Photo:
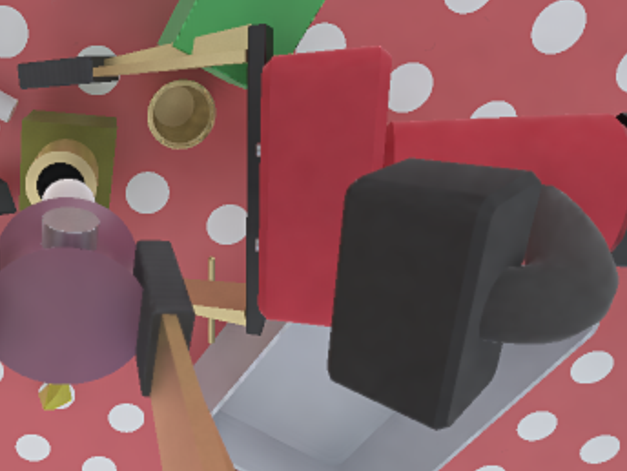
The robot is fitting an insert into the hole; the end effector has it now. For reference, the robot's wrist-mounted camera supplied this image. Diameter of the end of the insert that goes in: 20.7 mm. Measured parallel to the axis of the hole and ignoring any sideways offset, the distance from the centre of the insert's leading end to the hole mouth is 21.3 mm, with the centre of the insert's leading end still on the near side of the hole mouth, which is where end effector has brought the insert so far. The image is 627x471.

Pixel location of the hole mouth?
(60, 186)
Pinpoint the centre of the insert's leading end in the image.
(68, 202)
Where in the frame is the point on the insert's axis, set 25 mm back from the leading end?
(67, 232)
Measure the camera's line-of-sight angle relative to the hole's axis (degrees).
17
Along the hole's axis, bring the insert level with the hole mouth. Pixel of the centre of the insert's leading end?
(72, 187)
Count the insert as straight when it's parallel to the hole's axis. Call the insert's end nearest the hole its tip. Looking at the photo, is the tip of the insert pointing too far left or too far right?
It's pointing too far left.
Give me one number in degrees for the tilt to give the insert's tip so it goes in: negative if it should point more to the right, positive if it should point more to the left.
-6°
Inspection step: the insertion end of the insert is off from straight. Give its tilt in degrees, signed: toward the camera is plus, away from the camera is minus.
5°
